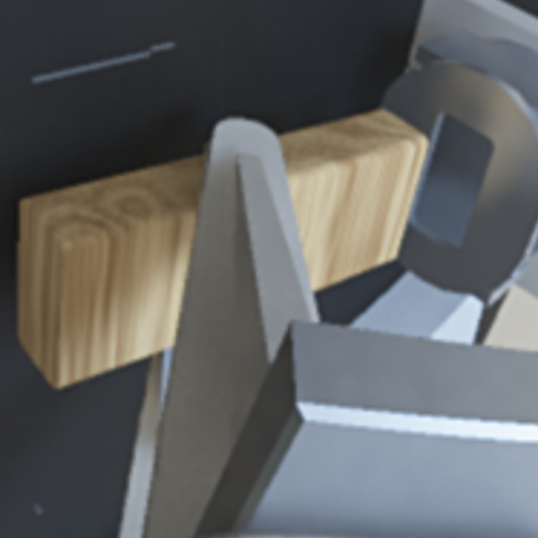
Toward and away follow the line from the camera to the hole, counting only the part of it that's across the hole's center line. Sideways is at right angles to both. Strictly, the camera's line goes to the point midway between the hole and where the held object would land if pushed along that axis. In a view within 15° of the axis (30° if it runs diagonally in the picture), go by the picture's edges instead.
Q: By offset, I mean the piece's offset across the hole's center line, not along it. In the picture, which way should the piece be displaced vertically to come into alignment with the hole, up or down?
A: Down
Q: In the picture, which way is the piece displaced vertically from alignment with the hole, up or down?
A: Up
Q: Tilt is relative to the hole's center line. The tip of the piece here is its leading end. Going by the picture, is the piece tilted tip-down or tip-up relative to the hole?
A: tip-down
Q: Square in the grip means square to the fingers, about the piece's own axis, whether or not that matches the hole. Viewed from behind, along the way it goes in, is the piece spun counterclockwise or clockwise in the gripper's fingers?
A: counterclockwise
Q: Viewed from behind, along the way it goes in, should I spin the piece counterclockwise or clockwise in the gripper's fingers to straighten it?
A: clockwise
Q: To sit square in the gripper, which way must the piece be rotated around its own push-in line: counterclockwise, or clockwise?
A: It must be rotated clockwise, by 10 degrees.
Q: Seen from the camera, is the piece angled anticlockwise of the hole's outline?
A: Yes
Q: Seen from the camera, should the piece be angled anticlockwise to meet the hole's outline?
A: No
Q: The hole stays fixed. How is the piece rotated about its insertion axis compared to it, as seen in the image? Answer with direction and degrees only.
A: counterclockwise 3 degrees
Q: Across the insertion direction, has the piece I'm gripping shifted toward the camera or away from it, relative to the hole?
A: It has shifted away from the camera.
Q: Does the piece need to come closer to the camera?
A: Yes.
